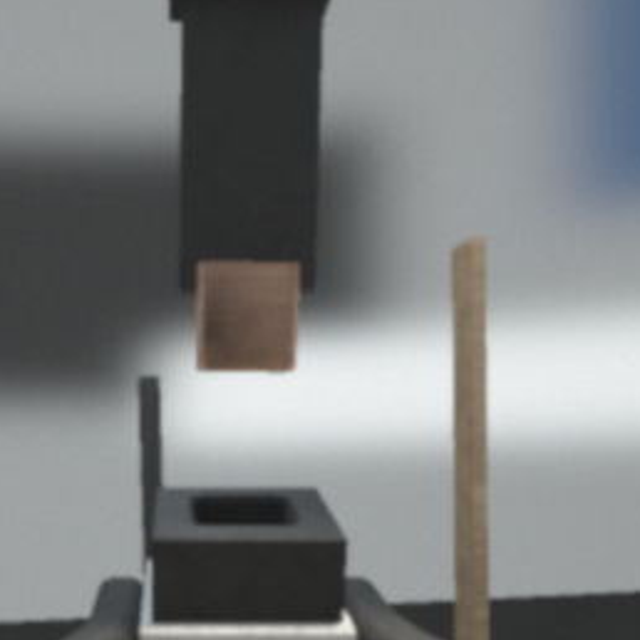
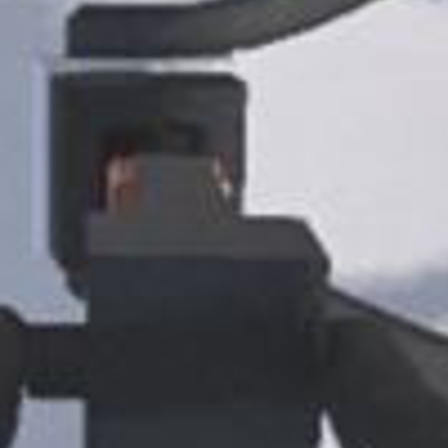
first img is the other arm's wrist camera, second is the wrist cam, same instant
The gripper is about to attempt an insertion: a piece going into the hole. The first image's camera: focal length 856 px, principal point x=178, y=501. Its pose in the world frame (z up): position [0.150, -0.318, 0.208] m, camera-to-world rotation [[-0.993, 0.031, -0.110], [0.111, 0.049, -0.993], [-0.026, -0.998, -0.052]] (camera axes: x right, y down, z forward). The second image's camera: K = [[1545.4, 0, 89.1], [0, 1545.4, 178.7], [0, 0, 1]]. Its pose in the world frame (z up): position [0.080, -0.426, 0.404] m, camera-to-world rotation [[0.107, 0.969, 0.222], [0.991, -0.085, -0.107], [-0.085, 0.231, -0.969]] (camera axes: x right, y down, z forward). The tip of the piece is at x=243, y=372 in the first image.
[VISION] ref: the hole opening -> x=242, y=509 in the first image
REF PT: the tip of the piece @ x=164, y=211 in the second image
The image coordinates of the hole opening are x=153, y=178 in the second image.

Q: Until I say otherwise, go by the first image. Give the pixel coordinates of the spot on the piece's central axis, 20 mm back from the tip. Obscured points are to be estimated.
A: x=246, y=224
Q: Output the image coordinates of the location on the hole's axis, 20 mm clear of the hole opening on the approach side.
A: x=245, y=370
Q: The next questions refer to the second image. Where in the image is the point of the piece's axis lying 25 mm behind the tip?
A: x=176, y=262
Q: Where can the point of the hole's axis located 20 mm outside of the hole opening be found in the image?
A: x=183, y=211
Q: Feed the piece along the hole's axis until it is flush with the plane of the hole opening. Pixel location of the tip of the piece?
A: x=137, y=178
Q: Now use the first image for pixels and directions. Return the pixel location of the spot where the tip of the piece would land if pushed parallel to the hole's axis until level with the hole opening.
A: x=240, y=505
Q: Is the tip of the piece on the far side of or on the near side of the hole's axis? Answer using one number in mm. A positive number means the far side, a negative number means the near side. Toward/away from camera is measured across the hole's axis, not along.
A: 2.3
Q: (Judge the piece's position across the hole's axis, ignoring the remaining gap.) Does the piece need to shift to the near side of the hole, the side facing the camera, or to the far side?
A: near
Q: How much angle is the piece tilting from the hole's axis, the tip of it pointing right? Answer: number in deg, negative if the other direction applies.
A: 0.2
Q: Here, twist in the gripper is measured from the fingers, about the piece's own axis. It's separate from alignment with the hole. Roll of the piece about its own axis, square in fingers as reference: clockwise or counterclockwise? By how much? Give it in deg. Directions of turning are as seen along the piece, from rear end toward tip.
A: 1.2° counterclockwise
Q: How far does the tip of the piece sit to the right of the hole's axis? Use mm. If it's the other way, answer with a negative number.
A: -0.2
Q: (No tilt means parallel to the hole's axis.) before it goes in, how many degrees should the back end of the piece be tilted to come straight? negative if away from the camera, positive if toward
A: +7.8°
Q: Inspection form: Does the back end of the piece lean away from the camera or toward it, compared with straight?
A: The back end leans 7.8° away from the camera.
